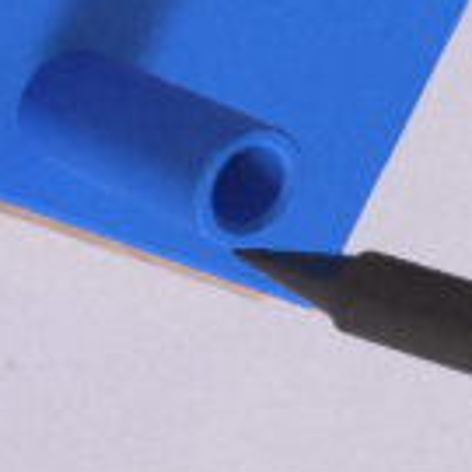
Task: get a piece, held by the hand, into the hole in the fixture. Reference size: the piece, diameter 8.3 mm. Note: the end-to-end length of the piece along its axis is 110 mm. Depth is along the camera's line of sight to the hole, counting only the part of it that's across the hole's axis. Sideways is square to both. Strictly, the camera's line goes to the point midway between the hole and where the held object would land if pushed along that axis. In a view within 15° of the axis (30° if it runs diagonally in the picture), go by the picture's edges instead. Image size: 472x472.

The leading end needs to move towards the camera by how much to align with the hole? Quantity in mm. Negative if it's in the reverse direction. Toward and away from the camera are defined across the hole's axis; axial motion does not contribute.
-4.2
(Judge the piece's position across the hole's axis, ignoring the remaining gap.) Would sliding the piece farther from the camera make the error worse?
No
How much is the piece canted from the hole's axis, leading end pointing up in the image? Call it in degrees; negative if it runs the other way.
-6
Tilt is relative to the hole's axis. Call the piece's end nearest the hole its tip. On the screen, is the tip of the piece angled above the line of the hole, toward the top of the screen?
No
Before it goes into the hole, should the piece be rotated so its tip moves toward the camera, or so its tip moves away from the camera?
It should be rotated so its tip moves away from the camera.
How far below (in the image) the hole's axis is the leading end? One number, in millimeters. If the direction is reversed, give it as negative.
6.4
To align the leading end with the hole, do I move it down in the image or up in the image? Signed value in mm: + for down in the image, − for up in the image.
-6.4
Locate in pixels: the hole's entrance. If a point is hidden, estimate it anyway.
[253, 187]
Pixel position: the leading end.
[234, 251]
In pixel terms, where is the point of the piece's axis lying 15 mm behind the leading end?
[352, 289]
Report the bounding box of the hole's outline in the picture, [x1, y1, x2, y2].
[216, 147, 289, 228]
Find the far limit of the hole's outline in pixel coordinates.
[281, 202]
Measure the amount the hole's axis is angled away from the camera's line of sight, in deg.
42
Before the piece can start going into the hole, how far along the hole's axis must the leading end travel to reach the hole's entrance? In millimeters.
6.9 mm
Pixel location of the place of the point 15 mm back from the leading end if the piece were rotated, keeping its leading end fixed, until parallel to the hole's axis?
[333, 300]
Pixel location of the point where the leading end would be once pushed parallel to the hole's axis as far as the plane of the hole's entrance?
[192, 230]
